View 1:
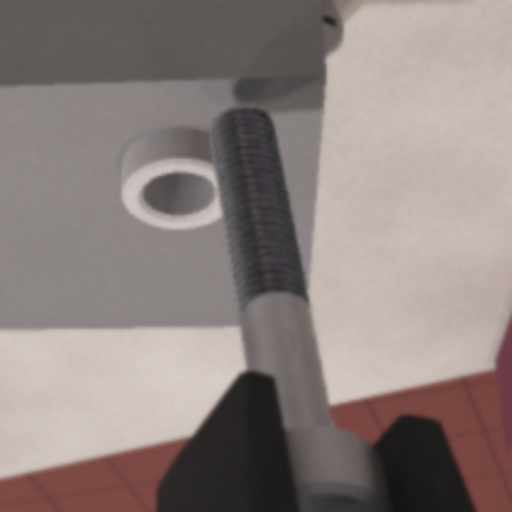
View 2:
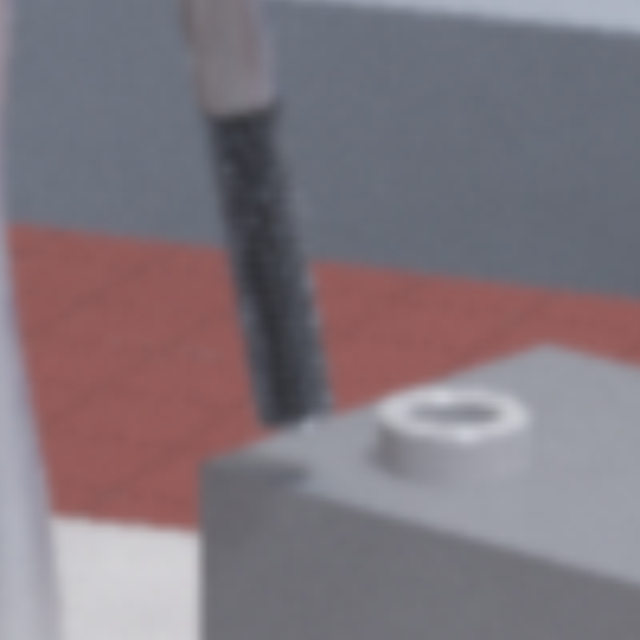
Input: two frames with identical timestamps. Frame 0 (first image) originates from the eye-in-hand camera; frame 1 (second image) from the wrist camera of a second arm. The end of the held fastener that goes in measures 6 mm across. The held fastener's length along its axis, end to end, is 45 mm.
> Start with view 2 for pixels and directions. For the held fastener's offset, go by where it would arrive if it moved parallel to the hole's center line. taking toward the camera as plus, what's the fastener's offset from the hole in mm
+4.9 mm

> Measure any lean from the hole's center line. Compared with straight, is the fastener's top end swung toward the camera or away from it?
The top end is swung toward the camera.

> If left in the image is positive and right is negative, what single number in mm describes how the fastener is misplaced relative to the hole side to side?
+11.3 mm

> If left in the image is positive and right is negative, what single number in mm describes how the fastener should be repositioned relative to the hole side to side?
-11.3 mm
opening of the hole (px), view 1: [179, 197]
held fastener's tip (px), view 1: [241, 128]
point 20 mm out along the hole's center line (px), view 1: [181, 374]
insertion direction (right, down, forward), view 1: [0.06, -0.84, 0.55]
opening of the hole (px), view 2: [452, 409]
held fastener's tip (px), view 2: [296, 416]
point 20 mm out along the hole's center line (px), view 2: [460, 136]
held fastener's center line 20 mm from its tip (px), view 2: [248, 149]
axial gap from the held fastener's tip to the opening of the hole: 0.7 mm
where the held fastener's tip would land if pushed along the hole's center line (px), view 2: [296, 426]
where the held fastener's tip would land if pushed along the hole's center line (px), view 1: [241, 123]

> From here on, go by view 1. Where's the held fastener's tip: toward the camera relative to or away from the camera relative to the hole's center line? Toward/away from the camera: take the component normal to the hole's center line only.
toward

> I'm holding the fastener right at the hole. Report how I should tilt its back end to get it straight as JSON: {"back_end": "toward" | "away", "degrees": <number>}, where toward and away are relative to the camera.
{"back_end": "away", "degrees": 10}

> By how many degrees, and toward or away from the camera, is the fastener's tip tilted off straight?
10 degrees, away from the camera.
